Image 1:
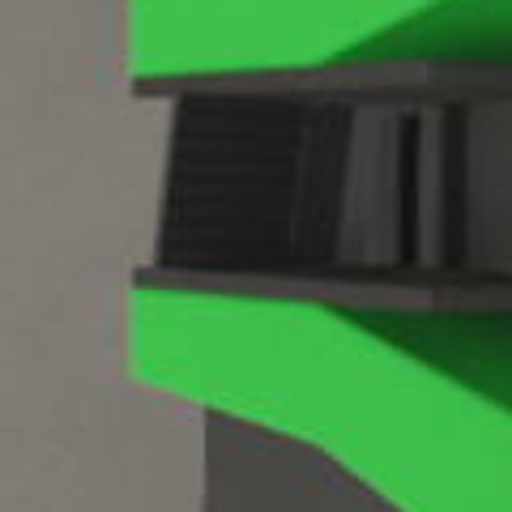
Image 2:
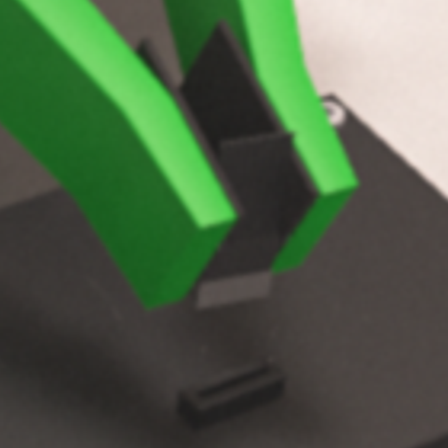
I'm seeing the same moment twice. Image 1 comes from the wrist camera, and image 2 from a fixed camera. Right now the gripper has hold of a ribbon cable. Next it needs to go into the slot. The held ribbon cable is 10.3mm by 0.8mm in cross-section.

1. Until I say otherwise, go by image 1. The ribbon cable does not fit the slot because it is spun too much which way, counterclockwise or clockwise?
clockwise
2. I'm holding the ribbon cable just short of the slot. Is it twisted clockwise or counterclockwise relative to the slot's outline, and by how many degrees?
Clockwise, 9 degrees.
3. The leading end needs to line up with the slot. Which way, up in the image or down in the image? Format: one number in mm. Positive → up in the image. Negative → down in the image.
0
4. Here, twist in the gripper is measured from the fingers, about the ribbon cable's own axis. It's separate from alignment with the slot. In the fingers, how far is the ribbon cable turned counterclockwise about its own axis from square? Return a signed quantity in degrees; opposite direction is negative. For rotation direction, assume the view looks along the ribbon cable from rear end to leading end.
-8
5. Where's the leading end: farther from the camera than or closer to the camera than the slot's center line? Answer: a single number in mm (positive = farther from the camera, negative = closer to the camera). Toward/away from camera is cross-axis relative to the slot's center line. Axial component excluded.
-3
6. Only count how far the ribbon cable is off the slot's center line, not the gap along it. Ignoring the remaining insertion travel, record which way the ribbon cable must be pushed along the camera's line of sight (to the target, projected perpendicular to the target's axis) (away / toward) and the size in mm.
Away, 3 mm
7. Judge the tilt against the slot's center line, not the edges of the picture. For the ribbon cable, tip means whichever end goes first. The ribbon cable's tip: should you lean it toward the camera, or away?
toward
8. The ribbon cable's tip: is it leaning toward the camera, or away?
away
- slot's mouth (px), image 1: [408, 192]
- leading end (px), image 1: [369, 187]
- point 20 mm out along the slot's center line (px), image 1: [258, 167]
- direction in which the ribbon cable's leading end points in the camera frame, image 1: [0.67, 0.08, 0.73]
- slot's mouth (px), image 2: [232, 380]
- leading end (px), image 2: [231, 300]
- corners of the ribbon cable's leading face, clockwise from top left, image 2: [193, 305], [265, 292], [267, 295], [196, 308]
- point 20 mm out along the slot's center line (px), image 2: [247, 261]
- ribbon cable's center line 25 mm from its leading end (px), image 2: [258, 138]
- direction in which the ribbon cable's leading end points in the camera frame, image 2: [-0.10, 0.74, 0.67]
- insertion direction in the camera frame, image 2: [-0.06, 0.70, 0.71]
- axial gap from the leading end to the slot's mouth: 11 mm
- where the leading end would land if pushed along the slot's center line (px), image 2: [223, 366]
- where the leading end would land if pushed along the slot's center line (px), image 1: [448, 200]
